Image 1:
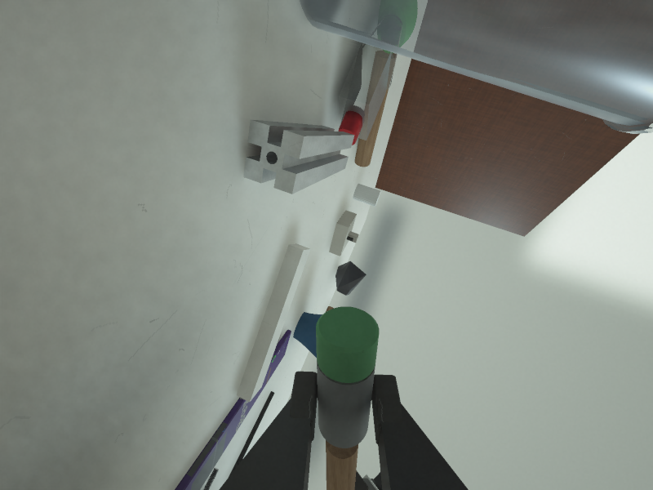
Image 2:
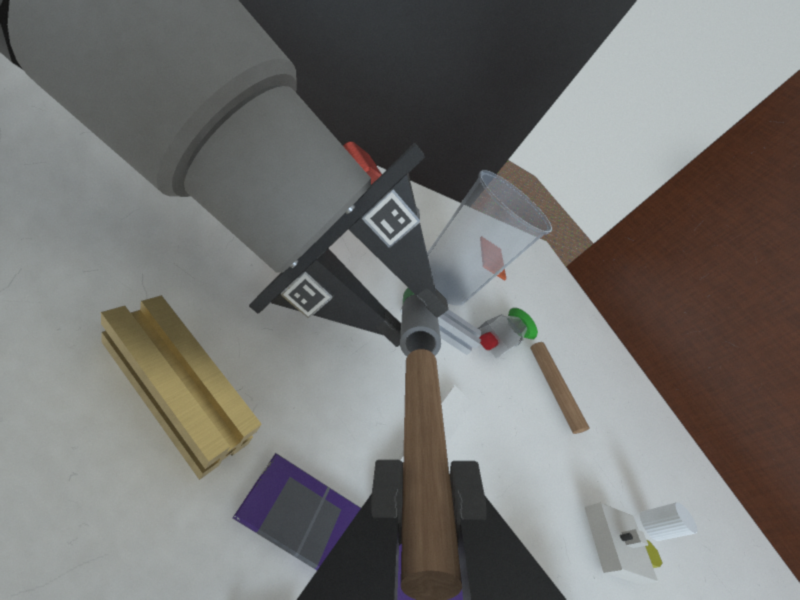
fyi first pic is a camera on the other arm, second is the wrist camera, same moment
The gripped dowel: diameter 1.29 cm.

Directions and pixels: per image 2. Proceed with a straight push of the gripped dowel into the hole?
Yes. It's lined up and straight, so push it straight in.
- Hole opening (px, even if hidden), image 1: (343, 420)
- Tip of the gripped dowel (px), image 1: (342, 439)
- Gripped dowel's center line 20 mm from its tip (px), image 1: (341, 466)
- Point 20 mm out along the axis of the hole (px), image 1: (341, 449)
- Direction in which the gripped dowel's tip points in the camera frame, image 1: [-0.01, -0.89, -0.46]
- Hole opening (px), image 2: (420, 344)
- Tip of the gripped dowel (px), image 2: (421, 362)
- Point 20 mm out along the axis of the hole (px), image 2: (421, 373)
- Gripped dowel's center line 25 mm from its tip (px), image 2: (423, 406)
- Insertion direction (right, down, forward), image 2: [0.04, -0.45, 0.89]
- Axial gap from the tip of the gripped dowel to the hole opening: 1.3 cm
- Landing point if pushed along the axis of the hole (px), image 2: (420, 344)
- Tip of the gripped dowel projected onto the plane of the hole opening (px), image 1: (343, 420)
